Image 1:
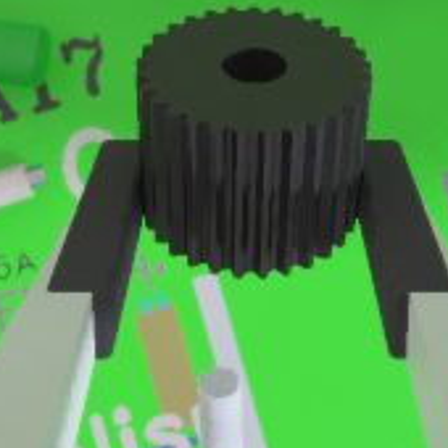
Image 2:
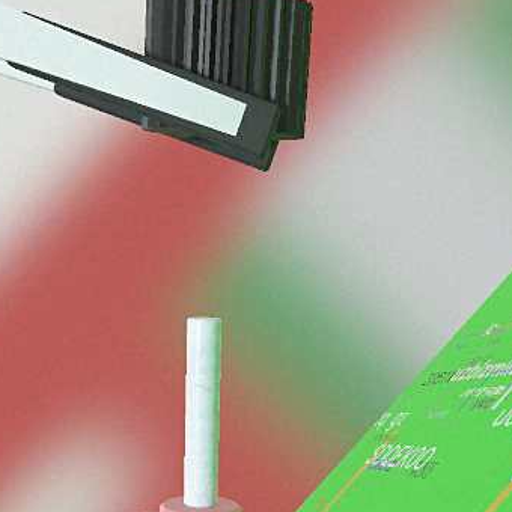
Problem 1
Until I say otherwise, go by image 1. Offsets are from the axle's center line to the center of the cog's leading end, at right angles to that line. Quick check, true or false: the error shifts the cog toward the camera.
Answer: False
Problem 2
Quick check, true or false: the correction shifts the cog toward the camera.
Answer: True
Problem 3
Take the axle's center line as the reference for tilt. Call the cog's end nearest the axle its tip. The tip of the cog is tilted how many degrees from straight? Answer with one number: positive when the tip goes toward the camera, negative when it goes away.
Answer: +2°
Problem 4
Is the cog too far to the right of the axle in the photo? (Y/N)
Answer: Y
